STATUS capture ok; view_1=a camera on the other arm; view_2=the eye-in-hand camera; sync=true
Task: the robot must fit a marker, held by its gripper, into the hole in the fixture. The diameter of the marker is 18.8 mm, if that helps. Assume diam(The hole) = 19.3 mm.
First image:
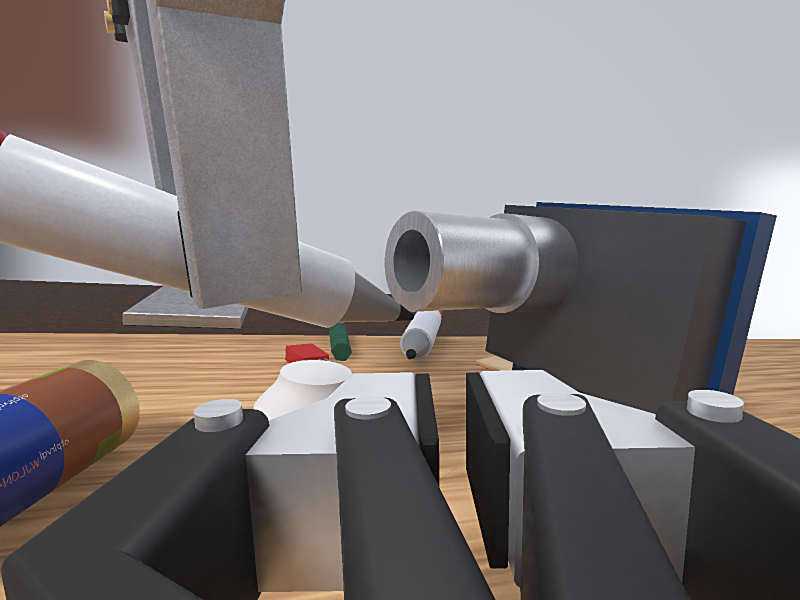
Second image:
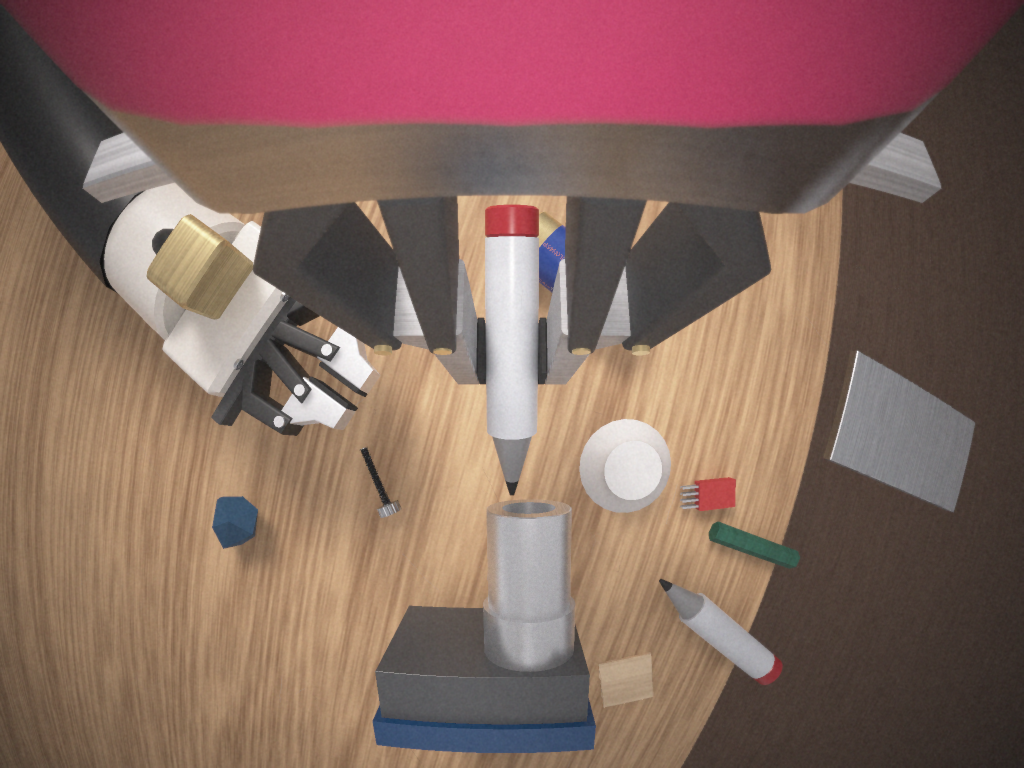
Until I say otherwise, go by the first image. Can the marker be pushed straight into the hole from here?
Not yet. Tilt the marker's back end 17 deg down in the image and 3 deg farther from the camera, pivoting on its leading end. Shift the marker 17 mm up in the image and 3 mm farther from the camera. Then push it straight in.
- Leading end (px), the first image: (412,317)
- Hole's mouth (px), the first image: (410,261)
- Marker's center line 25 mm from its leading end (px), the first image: (341,294)
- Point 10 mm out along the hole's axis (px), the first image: (382,260)
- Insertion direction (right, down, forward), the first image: [0.83, -0.03, 0.56]
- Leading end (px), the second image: (512,494)
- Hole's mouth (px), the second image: (528,507)
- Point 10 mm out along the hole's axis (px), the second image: (528,480)
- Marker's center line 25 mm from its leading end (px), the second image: (512,435)
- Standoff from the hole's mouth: 2 mm
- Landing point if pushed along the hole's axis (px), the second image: (512,499)
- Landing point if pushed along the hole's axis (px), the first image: (417,316)

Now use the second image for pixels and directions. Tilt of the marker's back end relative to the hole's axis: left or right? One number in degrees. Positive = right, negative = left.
1

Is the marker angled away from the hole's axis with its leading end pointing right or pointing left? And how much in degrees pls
1 deg left

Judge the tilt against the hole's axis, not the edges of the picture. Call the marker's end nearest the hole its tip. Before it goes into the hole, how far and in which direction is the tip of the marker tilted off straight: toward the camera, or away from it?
17° away from the camera

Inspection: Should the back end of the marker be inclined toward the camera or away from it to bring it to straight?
The back end should be inclined 17° away from the camera.
